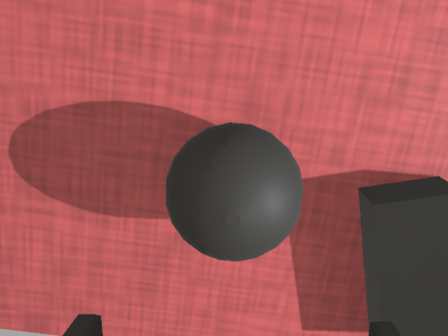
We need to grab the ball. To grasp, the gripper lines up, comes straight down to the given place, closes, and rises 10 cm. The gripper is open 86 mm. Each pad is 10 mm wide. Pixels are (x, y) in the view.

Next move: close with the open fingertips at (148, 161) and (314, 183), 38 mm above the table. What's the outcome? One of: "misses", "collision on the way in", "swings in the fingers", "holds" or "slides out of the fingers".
holds
